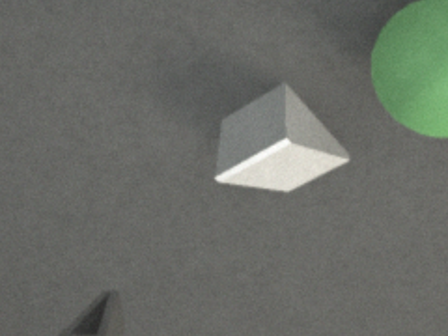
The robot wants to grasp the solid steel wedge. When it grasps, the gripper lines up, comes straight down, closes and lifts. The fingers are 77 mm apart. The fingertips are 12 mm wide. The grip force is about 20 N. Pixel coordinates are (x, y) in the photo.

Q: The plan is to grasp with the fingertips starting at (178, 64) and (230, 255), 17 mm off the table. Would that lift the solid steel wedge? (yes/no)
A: no
